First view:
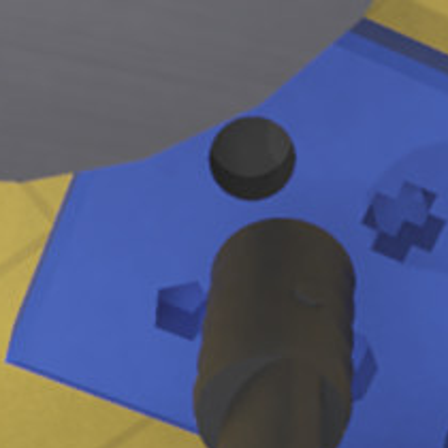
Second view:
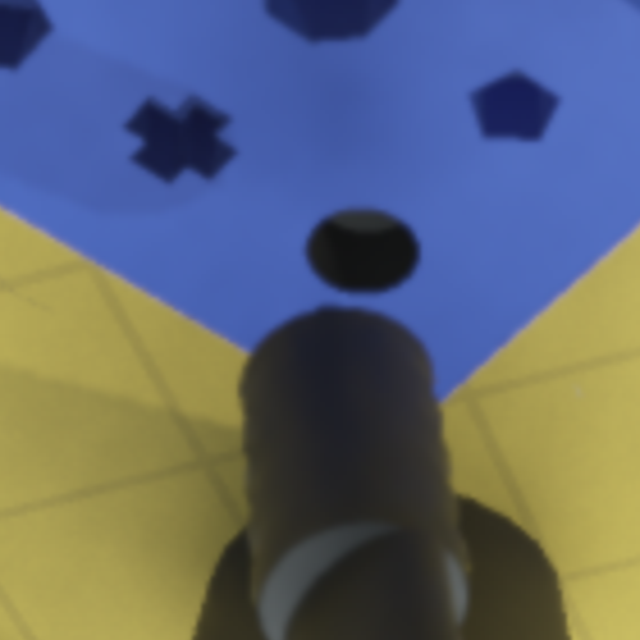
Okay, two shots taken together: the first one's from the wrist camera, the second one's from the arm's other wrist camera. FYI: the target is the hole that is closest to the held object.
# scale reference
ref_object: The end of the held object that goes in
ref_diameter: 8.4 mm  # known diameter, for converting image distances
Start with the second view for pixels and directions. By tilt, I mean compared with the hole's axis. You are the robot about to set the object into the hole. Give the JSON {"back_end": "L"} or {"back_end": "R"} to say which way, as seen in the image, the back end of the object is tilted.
{"back_end": "R"}
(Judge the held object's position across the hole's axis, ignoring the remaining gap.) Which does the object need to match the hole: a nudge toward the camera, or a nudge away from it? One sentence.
It needs a nudge away from the camera.
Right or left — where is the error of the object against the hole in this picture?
Left
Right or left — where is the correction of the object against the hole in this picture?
Right
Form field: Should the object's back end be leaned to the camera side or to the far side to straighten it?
The back end should be leaned 8° to the far side.
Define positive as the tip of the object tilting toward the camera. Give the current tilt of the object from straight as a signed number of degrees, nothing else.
-8
